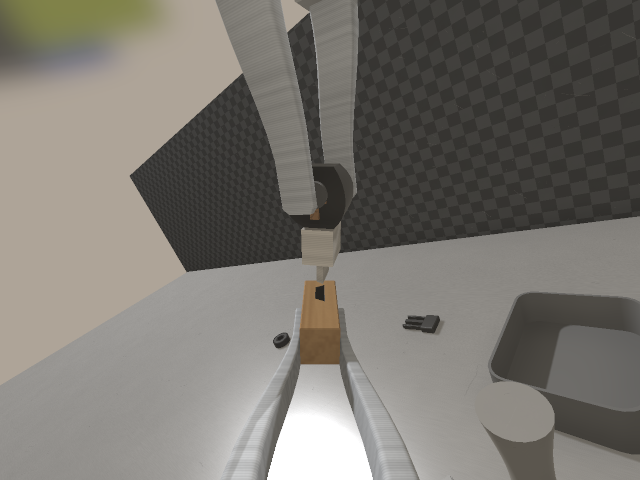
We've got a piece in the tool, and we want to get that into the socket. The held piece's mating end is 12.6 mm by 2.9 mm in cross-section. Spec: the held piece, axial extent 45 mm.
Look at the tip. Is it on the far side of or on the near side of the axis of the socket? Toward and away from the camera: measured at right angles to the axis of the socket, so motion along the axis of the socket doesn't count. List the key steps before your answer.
Tip at x=322, y=277, socket at x=319, y=292
Gap along the axis ≈ 11.2 mm
Pushed straight in, it lands at x=322, y=301
Its miss has a component of 8.4 px to the near side
Scale that way ≈ 1.17 px/mm
Offset = 8.4 / 1.17 = 7.2 mm
Answer: Near side
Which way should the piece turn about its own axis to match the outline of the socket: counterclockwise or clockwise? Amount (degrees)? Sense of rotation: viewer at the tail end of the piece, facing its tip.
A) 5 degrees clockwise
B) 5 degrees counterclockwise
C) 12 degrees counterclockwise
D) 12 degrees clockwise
C
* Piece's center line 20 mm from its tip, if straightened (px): x=322, y=230
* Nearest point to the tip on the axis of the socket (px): x=319, y=269
